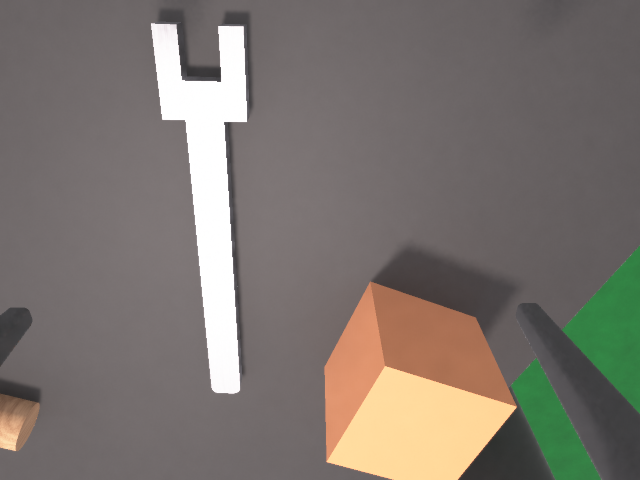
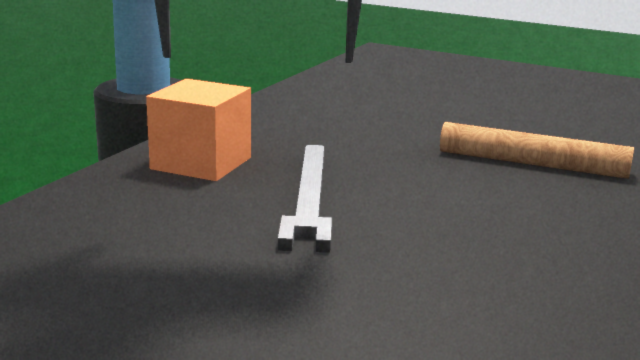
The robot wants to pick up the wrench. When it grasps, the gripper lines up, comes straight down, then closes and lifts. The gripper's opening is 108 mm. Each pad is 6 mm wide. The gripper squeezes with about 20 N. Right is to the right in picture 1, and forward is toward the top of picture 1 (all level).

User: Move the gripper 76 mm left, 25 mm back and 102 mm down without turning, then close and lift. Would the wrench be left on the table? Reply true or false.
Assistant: false

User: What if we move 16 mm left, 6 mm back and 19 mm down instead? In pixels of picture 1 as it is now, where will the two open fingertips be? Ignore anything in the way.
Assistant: (13, 290) and (426, 286)

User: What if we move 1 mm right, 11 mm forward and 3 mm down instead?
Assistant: (29, 266) and (527, 262)
